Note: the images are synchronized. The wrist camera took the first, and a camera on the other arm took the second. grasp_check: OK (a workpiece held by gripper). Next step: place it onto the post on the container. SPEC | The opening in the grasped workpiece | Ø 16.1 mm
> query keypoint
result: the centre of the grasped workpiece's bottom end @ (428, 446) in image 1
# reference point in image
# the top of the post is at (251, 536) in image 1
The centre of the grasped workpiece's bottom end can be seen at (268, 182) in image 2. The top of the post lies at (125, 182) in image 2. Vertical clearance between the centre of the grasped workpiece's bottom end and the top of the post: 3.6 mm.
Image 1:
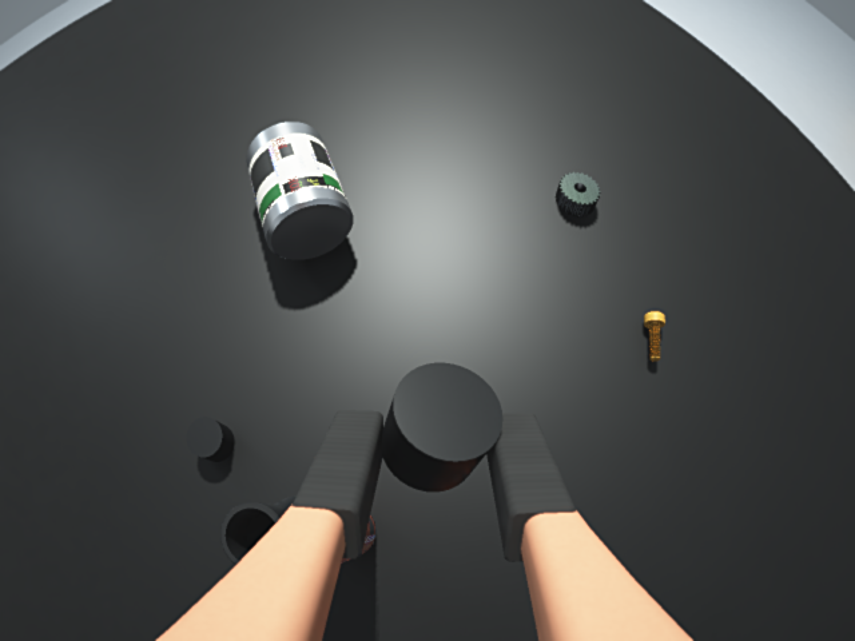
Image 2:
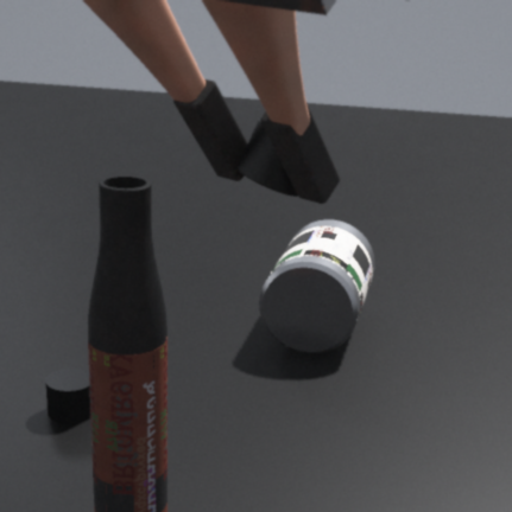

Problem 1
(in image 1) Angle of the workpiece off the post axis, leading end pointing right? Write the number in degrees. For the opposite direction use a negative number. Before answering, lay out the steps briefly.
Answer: Leading end at (428, 446)
10 mm back along its center line: (441, 423)
If it were straight, that would be at (428, 438)
The difference has a component of 13.5 px right
At about 5.7 px/mm, that's 13.5 / 5.7 = 2.4 mm
Its tail end leans asin(2.4 / 10) = 14° that way, so its leading end points left
So: -14
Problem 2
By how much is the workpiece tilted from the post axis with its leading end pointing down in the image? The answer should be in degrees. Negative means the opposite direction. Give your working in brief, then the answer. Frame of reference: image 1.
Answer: Leading end at (428, 446)
10 mm back along its center line: (441, 423)
If it were straight, that would be at (428, 438)
The difference has a component of 15.5 px up in the image
At about 5.54 px/mm, that's 15.5 / 5.54 = 2.8 mm
Its tail end leans asin(2.8 / 10) = 16° that way, so its leading end points down in the image
So: 16
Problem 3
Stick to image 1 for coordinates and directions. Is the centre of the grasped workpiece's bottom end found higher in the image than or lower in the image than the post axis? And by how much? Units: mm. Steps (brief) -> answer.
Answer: Leading end at (428, 446), post at (251, 536)
Gap along the axis ≈ 3.6 mm
Pushed straight on, it lands at (429, 449)
Its miss has a component of 96.4 px up in the image
Scale that way ≈ 4.87 px/mm
Offset = 96.4 / 4.87 = 19.8 mm
So: 19.8 mm higher
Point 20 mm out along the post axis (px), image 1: (209, 537)
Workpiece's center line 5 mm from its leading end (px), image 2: (275, 166)
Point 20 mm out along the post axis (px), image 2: (123, 113)
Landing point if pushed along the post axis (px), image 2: (268, 194)
